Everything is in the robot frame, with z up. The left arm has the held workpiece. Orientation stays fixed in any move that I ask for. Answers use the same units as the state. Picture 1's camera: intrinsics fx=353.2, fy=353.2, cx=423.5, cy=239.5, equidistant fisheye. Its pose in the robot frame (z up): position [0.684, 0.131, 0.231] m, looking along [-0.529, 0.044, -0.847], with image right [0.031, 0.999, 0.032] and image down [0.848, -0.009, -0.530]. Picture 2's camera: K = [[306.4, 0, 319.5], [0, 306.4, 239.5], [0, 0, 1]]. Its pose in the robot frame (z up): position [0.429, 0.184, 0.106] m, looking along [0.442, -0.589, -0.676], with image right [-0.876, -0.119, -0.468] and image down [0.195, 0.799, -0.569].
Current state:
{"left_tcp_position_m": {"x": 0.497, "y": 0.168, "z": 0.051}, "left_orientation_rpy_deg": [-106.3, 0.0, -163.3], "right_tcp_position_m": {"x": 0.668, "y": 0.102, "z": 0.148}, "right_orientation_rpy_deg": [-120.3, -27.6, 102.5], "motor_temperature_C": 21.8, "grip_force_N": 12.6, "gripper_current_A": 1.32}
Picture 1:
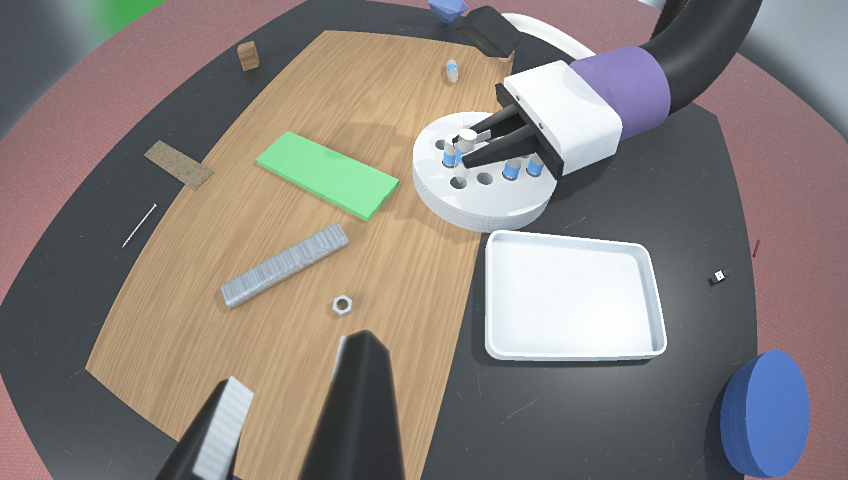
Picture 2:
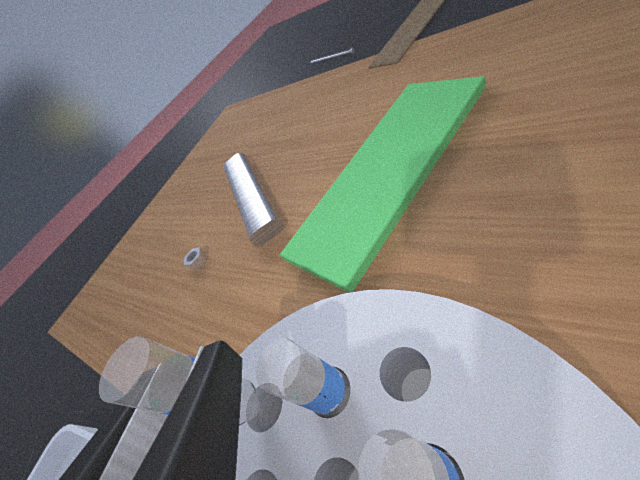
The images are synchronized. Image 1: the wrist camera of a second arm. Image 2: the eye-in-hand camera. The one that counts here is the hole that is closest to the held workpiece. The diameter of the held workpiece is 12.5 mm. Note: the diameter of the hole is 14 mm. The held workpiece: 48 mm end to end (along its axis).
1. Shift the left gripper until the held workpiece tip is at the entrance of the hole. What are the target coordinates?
{"x": 0.497, "y": 0.167, "z": 0.050}
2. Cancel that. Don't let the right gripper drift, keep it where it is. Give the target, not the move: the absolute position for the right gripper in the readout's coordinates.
{"x": 0.668, "y": 0.102, "z": 0.148}
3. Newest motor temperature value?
21.8 C
